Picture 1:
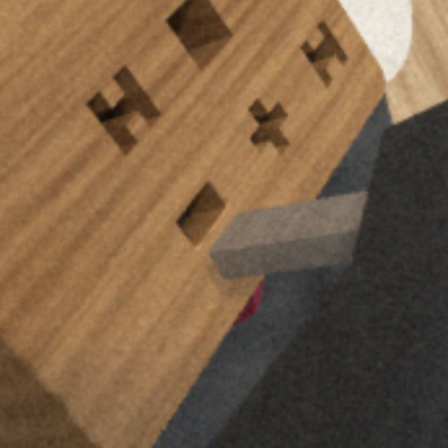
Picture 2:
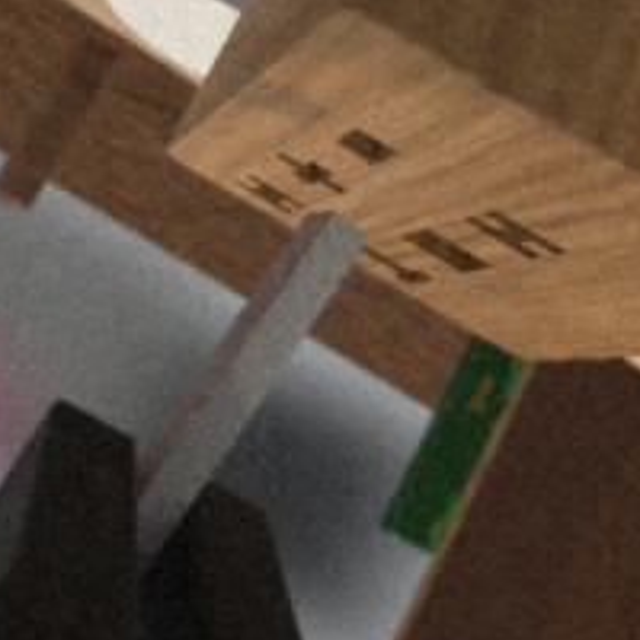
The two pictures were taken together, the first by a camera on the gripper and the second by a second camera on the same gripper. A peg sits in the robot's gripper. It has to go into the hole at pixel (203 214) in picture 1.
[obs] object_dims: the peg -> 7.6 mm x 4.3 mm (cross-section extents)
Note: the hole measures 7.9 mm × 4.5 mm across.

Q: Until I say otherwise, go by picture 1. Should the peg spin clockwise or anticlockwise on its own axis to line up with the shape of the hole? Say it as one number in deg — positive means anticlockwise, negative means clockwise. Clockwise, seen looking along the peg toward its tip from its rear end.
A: 4
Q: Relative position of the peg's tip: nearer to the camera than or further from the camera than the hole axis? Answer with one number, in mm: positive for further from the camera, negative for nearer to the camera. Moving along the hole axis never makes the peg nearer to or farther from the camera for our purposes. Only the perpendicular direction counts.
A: -5.9
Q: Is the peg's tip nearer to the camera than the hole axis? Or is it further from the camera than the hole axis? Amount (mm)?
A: nearer, 5.9 mm
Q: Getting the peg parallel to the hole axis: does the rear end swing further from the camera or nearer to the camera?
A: nearer
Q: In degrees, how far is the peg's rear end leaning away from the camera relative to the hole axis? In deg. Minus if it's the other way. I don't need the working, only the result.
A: 6
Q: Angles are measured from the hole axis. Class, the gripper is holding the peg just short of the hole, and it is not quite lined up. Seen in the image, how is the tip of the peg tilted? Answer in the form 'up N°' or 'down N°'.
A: up 3°
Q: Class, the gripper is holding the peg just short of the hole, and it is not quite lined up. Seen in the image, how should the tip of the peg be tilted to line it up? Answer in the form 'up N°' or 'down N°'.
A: down 3°
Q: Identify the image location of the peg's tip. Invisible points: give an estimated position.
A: (231, 245)
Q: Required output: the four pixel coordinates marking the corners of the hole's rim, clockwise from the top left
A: (209, 180), (228, 206), (197, 248), (176, 222)
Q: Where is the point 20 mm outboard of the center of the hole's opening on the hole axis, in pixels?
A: (320, 186)
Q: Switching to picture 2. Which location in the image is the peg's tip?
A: (338, 224)
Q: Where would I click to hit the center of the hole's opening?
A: (364, 148)
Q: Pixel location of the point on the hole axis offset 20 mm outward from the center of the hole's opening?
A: (270, 328)
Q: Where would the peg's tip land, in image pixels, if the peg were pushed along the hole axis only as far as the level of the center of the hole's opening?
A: (386, 133)
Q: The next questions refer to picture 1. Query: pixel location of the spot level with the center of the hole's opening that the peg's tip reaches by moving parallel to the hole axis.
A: (174, 257)
